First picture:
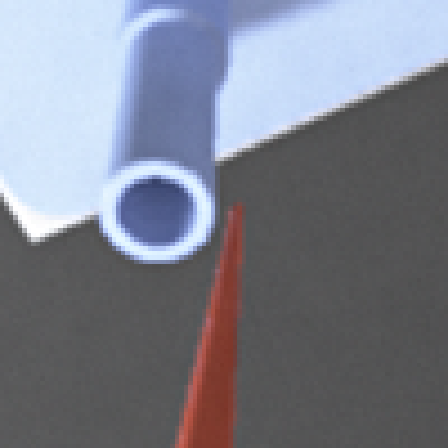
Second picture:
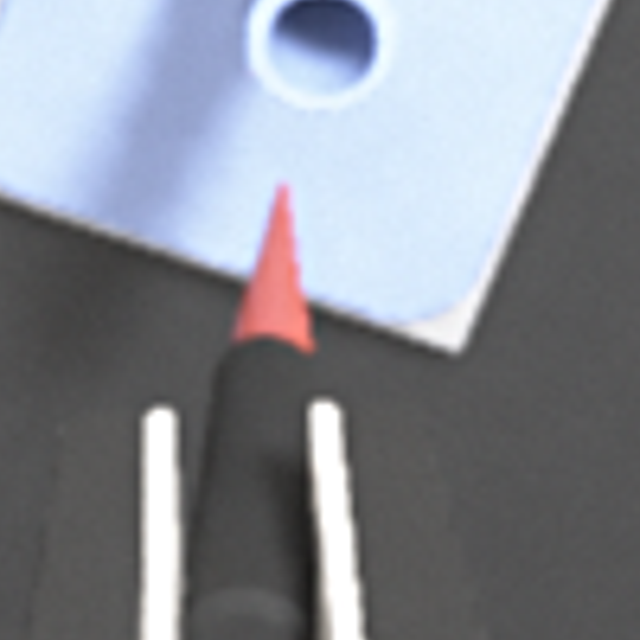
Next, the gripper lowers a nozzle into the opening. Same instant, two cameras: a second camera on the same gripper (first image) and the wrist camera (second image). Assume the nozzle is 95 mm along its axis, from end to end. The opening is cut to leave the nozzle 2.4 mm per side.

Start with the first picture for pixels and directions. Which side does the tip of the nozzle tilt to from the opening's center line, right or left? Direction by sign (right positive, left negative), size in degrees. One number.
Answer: 4

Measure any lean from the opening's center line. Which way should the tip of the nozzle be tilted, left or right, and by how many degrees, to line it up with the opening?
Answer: Left, 4 degrees

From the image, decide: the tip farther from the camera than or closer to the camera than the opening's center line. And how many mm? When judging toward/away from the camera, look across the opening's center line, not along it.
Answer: Closer, 6.4 mm

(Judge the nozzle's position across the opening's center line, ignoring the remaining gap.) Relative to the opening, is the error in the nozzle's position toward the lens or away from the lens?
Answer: Toward the lens

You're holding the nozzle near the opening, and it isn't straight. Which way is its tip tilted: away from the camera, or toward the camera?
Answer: toward

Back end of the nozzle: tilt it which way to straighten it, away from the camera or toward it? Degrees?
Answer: Toward the camera, 8°
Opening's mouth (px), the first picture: [156, 212]
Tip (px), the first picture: [237, 208]
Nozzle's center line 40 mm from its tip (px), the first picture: [208, 423]
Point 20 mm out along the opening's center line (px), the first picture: [149, 287]
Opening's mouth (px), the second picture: [322, 42]
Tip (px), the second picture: [283, 188]
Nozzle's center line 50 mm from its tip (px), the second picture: [268, 369]
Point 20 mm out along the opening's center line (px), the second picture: [329, 118]
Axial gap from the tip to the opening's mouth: 9.2 mm
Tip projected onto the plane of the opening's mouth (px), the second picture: [281, 151]
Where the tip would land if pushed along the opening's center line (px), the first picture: [237, 176]
